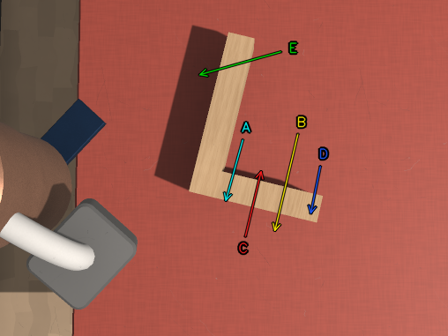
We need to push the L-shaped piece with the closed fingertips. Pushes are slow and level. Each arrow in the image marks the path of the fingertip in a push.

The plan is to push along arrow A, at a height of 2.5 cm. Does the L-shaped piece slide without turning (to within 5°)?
Yes
